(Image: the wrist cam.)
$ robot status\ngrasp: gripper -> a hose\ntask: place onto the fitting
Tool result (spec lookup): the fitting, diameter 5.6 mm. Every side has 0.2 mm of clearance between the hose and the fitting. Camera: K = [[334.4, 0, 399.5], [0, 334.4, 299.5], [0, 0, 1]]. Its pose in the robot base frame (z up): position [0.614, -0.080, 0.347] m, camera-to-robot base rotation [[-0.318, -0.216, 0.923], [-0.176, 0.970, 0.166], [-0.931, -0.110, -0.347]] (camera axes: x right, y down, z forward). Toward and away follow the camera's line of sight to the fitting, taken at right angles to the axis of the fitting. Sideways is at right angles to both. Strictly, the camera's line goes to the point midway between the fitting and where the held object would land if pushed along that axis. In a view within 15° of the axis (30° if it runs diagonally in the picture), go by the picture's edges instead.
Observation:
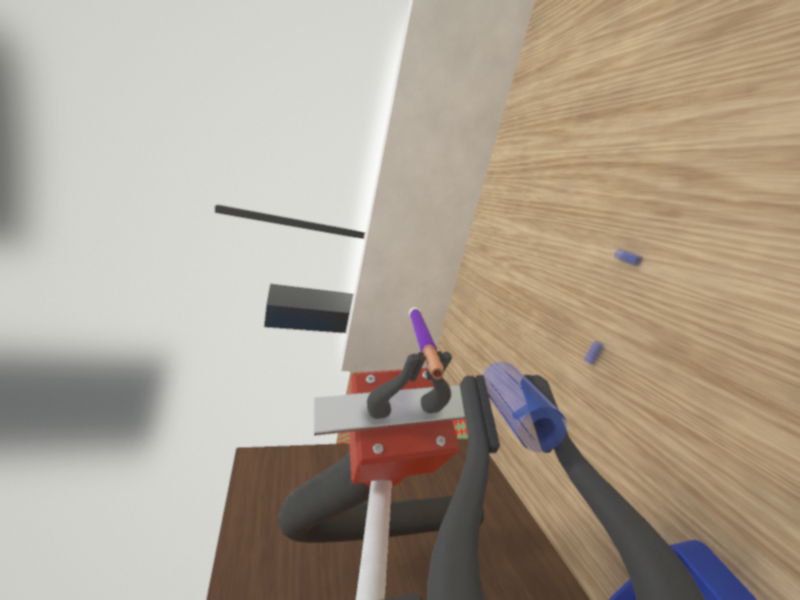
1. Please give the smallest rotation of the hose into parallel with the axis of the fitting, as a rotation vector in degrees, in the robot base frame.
[1, 3, 2]

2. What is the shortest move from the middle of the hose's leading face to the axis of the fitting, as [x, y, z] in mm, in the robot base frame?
[3.9, 9.2, 13.0]

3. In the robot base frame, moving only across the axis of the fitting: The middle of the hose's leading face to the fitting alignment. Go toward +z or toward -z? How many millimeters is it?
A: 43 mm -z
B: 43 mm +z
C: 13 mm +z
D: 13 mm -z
C

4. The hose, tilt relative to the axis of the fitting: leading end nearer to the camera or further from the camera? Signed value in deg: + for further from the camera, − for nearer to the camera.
-4

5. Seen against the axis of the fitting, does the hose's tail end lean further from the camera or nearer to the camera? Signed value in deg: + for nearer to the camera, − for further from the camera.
-4
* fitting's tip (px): (437, 373)
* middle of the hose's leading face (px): (499, 378)
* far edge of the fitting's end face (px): (440, 378)
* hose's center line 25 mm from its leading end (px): (542, 429)
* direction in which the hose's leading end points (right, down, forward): [-0.09, -0.22, 0.97]
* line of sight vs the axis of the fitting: 24°
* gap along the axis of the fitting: 21 mm
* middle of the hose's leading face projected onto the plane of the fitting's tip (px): (480, 355)
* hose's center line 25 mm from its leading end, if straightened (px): (537, 425)
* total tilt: 4°
